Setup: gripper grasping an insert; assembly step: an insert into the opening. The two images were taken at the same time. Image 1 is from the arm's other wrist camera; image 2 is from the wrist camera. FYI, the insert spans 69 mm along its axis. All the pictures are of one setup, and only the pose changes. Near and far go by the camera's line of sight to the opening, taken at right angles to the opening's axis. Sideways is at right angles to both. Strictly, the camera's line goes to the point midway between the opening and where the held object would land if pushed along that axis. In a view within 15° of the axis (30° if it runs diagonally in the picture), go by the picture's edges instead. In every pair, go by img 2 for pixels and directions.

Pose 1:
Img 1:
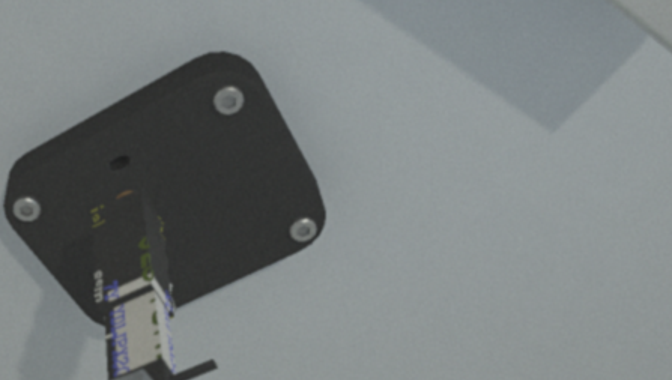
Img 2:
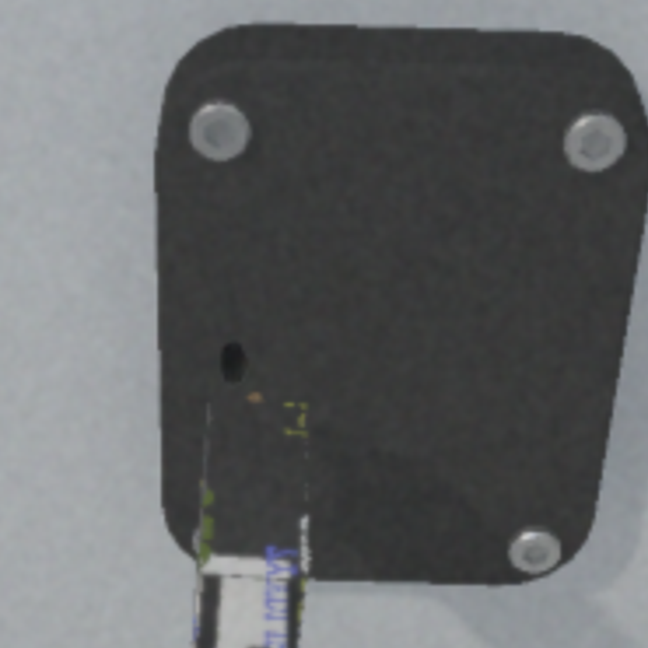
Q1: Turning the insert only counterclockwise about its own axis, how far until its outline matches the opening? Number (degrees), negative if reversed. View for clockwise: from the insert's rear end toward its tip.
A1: 4
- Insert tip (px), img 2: (253, 412)
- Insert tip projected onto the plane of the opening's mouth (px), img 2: (256, 365)
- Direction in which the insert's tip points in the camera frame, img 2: [0.01, -0.62, 0.79]
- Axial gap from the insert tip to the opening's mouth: 7.8 mm

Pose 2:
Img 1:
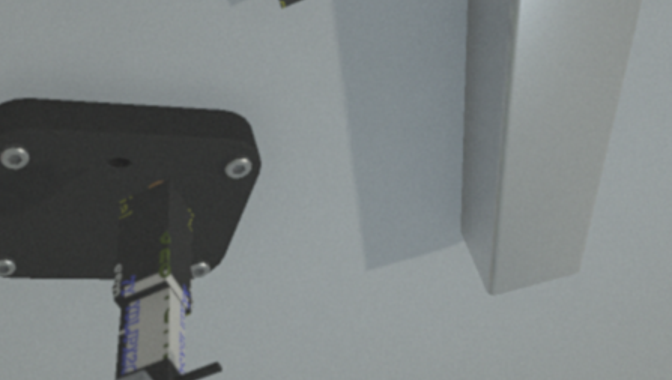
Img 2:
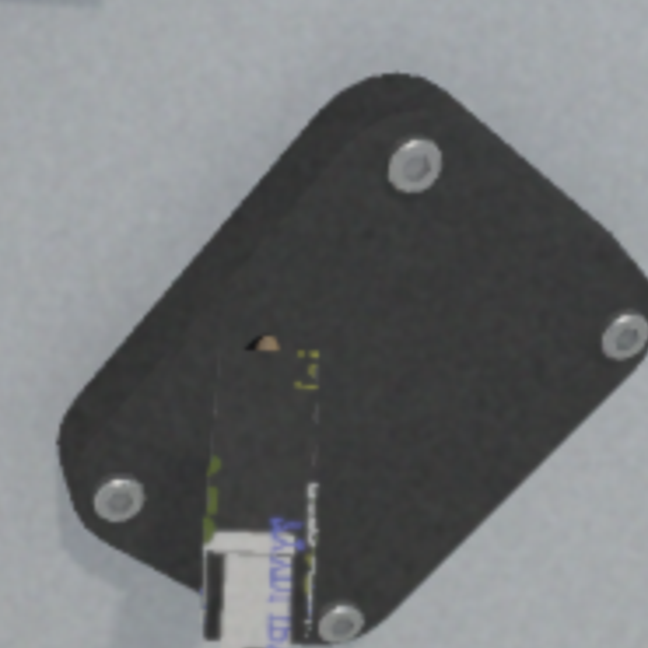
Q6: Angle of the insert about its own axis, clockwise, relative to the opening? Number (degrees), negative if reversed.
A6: -40
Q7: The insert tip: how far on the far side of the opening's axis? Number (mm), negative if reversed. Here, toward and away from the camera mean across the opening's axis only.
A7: -7.3
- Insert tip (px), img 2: (267, 355)
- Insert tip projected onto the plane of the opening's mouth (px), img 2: (234, 287)
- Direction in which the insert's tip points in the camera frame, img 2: [0.03, -0.70, 0.72]
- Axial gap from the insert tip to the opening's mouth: 11.4 mm

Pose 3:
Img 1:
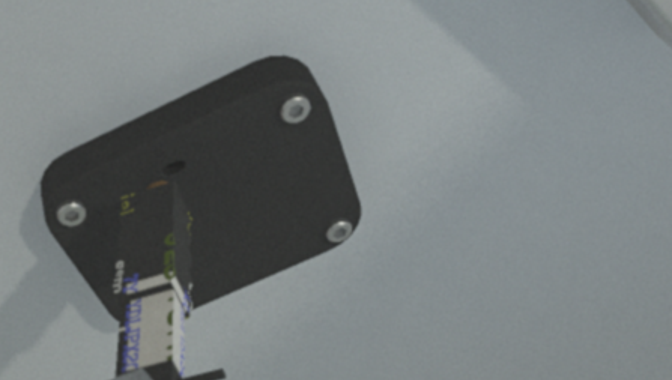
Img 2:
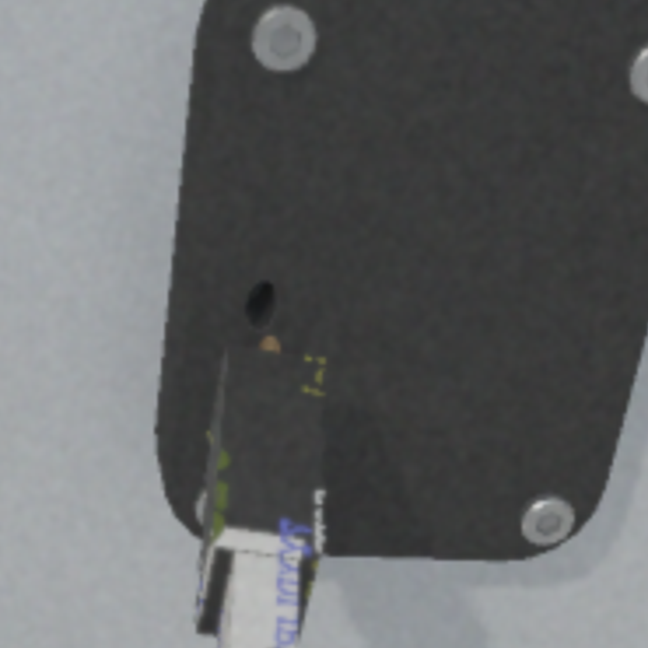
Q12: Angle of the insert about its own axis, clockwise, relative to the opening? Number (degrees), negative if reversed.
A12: 2
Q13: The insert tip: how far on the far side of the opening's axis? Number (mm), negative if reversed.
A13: 3.6
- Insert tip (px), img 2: (267, 355)
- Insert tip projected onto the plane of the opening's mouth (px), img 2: (265, 346)
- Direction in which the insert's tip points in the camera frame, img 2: [0.03, -0.70, 0.72]
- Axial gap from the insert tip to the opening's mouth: 1.6 mm

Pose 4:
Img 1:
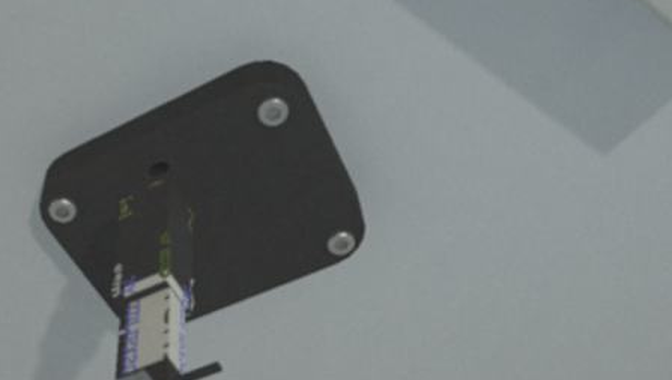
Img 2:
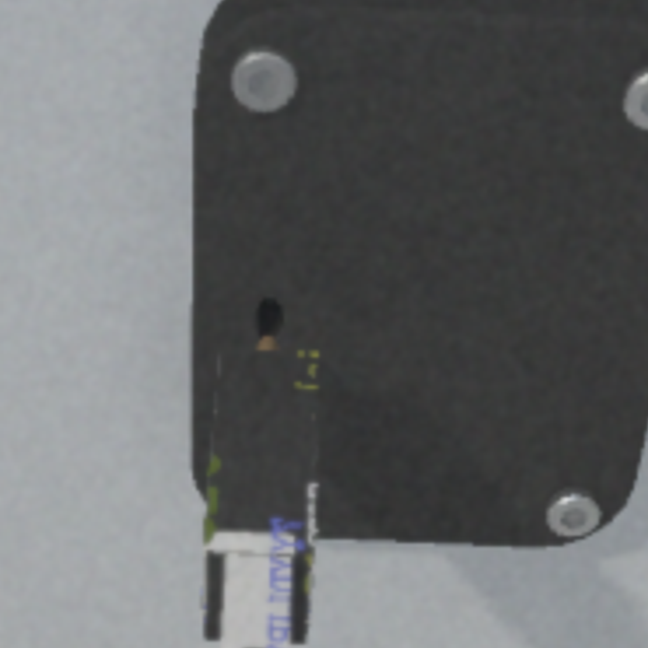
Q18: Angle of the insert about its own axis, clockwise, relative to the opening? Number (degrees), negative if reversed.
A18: 0
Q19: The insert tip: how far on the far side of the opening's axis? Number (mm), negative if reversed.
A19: 0.0
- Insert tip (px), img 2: (267, 355)
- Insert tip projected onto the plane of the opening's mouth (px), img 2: (269, 320)
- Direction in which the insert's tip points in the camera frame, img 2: [0.03, -0.70, 0.72]
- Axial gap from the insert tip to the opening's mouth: 5.2 mm
